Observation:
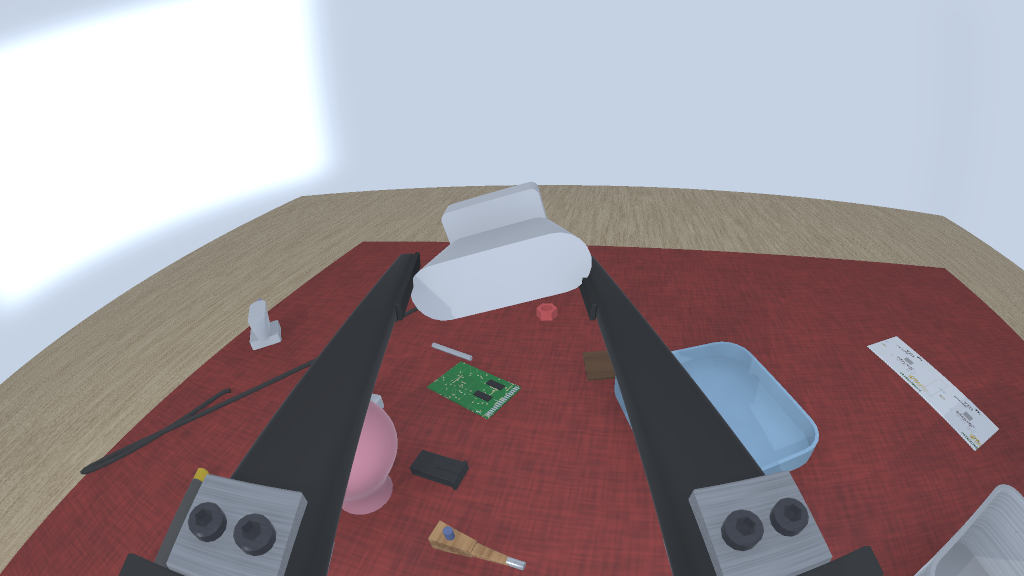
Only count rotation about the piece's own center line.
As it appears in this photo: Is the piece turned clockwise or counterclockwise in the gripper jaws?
counterclockwise
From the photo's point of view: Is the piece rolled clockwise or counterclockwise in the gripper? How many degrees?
counterclockwise, 18°
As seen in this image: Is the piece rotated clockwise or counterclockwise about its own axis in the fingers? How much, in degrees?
counterclockwise, 18°
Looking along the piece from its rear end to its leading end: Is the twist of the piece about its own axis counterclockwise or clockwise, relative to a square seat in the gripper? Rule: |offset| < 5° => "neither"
counterclockwise
